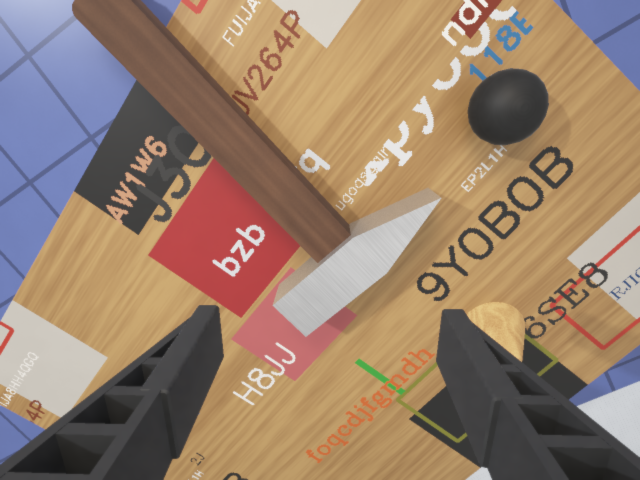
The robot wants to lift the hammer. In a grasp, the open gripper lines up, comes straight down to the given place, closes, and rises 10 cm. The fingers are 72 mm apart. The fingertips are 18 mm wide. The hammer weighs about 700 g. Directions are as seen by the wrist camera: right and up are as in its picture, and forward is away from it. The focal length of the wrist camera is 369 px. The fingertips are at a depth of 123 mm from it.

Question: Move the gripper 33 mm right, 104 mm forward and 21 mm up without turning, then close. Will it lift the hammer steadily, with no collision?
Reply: No.
